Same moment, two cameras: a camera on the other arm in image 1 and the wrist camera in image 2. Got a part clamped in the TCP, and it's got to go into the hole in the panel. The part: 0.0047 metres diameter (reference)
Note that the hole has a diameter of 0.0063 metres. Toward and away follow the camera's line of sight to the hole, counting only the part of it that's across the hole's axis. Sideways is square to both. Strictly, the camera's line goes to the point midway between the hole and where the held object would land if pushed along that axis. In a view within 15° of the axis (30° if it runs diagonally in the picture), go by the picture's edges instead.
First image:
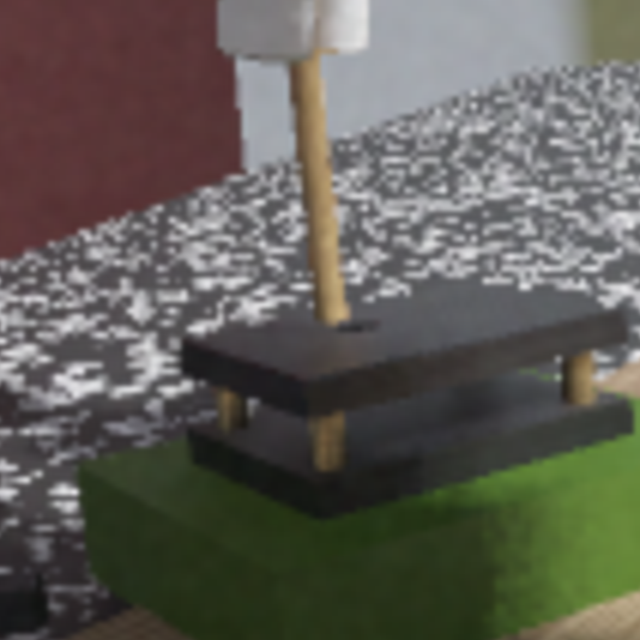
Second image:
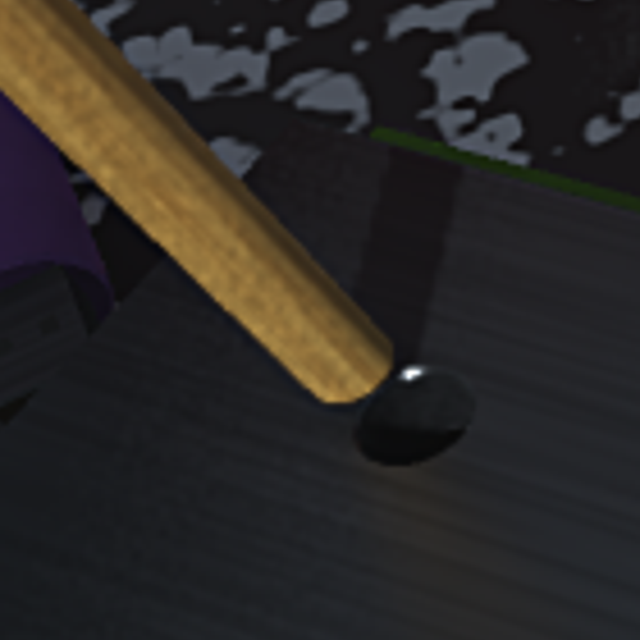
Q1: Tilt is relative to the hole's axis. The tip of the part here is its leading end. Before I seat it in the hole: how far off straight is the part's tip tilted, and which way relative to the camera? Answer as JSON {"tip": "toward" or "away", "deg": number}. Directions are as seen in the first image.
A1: {"tip": "away", "deg": 6}

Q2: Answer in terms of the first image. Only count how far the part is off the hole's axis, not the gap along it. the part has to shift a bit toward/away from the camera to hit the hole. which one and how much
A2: away, 1 mm

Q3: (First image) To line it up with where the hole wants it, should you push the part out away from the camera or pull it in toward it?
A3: Push out

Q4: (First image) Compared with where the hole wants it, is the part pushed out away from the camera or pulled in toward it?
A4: Pulled in

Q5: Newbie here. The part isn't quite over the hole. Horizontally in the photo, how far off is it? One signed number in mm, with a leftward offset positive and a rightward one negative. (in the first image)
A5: +4 mm
